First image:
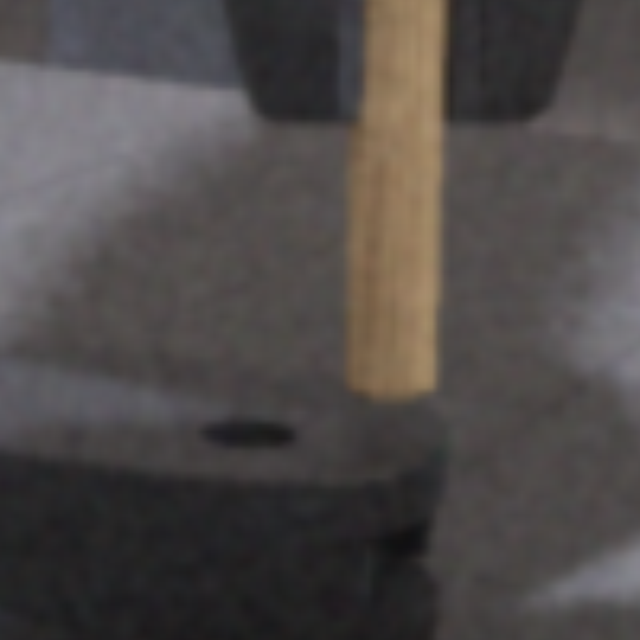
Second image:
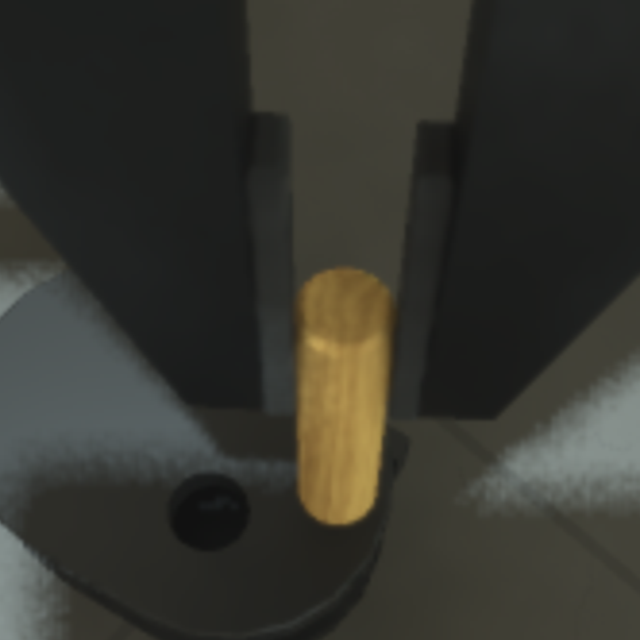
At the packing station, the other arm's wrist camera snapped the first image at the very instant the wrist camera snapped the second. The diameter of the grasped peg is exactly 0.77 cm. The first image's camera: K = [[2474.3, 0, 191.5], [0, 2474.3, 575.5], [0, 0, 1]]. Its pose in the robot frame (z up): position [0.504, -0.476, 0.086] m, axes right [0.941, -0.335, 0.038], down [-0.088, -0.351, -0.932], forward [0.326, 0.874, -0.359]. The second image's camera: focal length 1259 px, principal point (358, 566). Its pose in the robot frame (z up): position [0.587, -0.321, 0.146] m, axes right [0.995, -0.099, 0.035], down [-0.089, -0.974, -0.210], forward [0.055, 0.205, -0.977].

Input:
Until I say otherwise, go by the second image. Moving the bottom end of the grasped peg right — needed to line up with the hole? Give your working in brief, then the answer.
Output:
Leading end at (337, 491), hole at (208, 511)
Gap along the axis ≈ 2.7 mm
Pushed straight in, it lands at (337, 498)
Its miss has a component of 129.1 px right
Scale that way ≈ 9.76 px/mm
Offset = 129.1 / 9.76 = 13.2 mm
So: No

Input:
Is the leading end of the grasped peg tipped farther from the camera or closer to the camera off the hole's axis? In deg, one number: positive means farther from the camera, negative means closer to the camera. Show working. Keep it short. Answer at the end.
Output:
If it were straight, the grasped peg would be seen about 16° from end-on
It's seen about 23° from end-on
Its upper end leans 23 - 16 = 7° farther from the camera, so its leading end points closer to the camera
So: -7

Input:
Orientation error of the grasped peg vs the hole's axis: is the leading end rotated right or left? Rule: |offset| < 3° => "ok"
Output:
ok
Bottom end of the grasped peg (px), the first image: (389, 393)
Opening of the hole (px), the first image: (247, 434)
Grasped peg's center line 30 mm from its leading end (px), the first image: (397, 41)
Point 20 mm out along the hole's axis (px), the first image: (258, 204)
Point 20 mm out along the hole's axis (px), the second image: (189, 453)
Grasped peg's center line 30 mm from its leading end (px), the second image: (344, 339)
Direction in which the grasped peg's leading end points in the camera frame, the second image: [-0.03, 0.34, 0.94]
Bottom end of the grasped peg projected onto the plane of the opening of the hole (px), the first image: (387, 422)

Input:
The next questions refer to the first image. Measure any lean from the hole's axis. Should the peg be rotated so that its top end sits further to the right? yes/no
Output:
yes

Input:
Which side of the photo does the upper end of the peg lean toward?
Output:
The left.

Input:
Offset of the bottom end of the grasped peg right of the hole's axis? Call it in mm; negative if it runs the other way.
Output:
12.1

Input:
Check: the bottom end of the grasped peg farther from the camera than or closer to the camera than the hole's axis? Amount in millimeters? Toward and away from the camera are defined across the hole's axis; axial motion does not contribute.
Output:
Farther, 5.4 mm

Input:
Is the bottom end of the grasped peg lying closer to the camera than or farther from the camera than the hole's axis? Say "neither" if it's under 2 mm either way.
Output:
Farther
